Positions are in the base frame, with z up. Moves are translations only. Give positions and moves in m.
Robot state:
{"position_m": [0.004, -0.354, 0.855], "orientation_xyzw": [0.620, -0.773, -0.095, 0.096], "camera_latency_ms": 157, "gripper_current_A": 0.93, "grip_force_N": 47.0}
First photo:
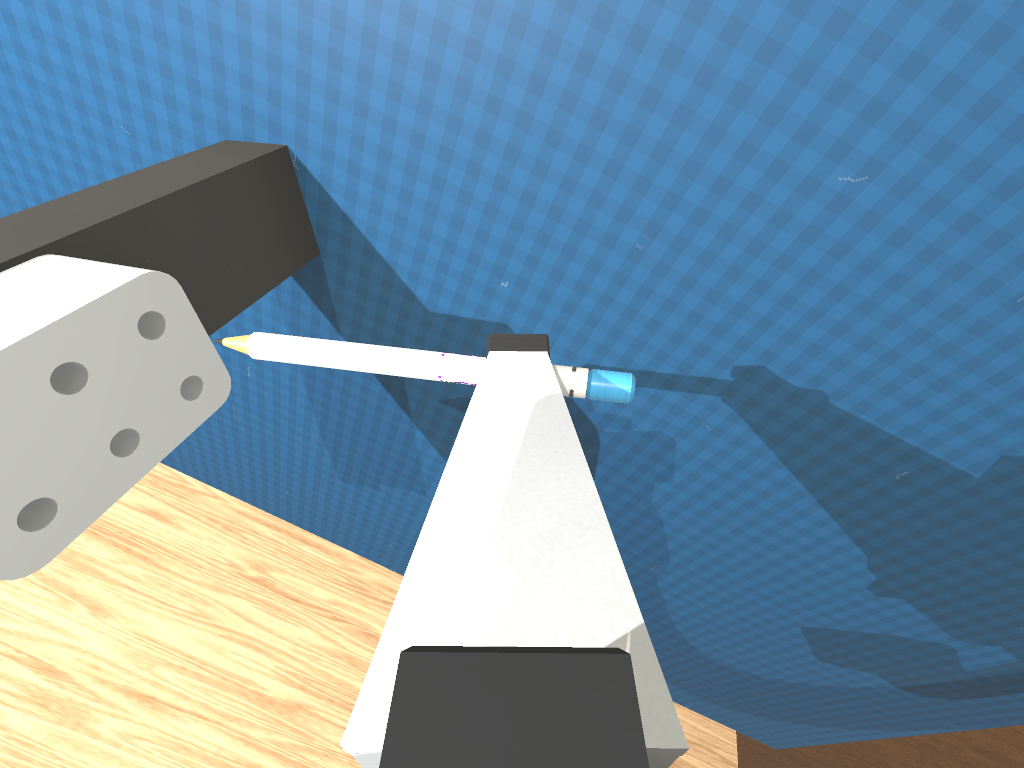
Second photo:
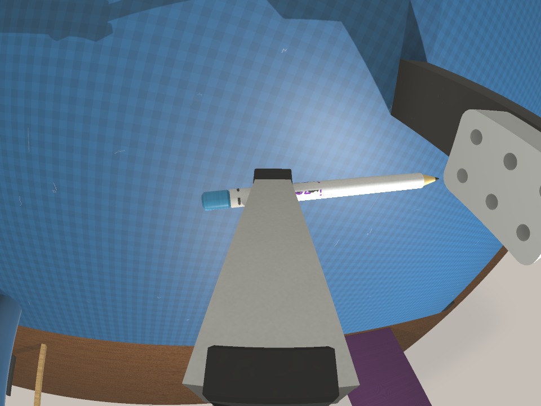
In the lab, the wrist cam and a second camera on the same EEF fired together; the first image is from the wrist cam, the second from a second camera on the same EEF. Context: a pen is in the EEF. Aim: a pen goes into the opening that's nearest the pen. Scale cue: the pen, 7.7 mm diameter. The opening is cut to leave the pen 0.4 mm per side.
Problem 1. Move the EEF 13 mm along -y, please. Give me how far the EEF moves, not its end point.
[0.000, -0.013, 0.000]
